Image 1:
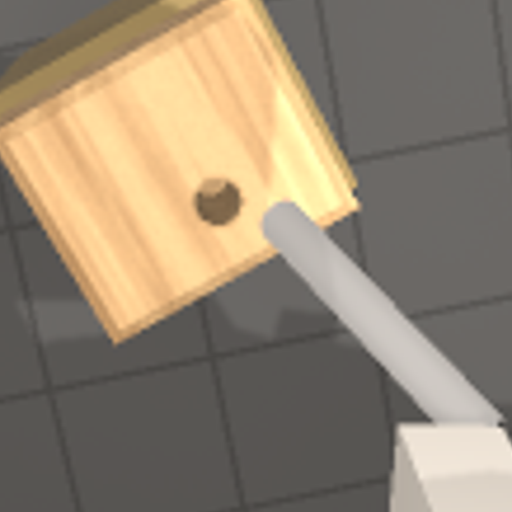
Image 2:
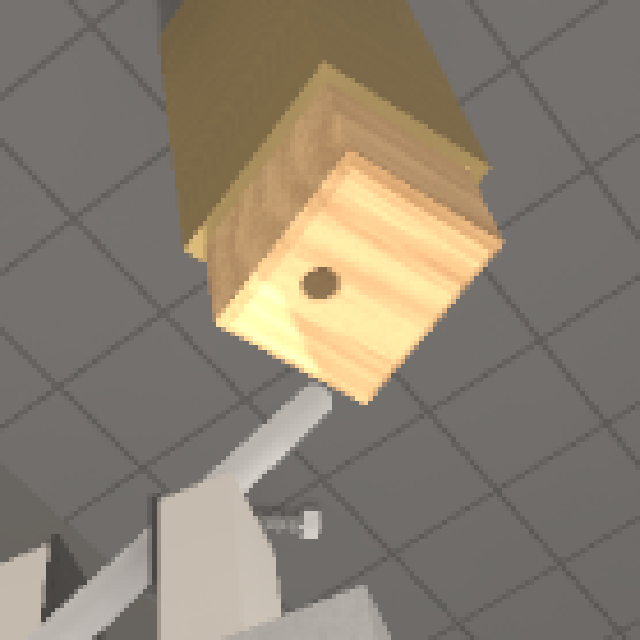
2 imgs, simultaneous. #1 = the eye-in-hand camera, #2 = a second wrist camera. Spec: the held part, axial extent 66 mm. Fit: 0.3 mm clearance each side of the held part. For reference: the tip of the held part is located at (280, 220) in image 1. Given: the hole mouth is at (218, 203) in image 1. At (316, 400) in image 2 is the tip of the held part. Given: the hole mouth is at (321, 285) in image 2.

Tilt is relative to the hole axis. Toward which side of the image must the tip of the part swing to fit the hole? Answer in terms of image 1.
Right
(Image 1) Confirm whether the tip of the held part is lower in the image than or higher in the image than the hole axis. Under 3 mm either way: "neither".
neither
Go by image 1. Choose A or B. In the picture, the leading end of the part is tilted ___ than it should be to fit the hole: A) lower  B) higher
B
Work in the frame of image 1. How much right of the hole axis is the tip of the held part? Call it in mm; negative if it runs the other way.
4.4
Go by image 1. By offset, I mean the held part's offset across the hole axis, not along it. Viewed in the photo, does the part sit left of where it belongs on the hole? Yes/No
No
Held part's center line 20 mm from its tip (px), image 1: (397, 344)
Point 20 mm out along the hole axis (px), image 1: (231, 238)
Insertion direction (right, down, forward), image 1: [-0.10, -0.31, 0.95]
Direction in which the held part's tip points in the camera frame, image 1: [-0.48, -0.60, 0.64]
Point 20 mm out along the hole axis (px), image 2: (343, 371)
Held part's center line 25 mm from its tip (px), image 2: (220, 489)
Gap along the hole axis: 20.5 mm
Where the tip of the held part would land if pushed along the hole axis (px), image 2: (295, 310)
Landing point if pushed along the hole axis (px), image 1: (261, 185)
